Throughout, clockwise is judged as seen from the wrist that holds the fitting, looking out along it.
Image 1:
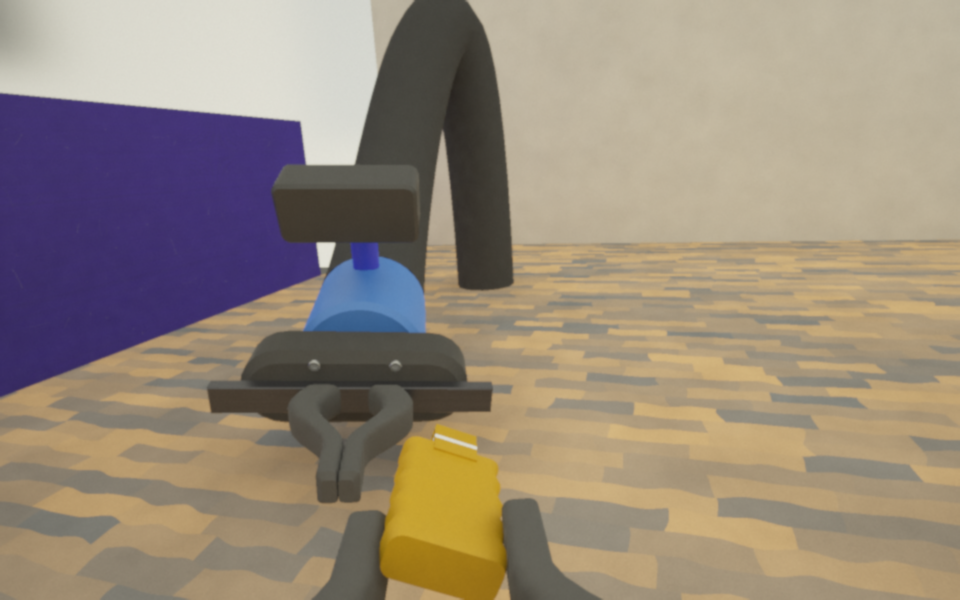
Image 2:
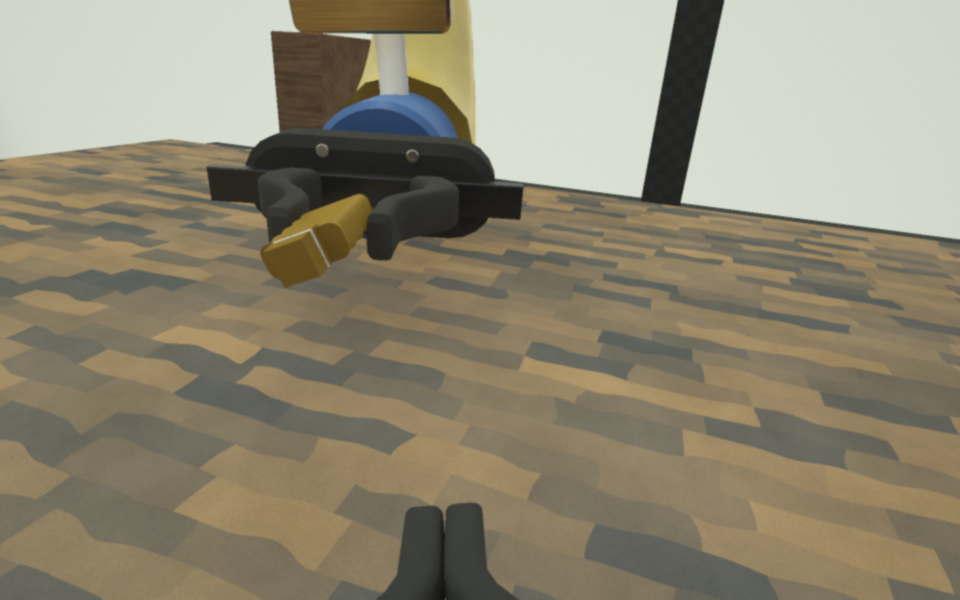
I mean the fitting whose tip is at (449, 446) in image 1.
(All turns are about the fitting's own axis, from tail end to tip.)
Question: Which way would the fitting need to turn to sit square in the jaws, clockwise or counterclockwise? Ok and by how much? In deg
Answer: counterclockwise, 23°
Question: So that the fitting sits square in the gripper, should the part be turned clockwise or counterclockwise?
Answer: counterclockwise
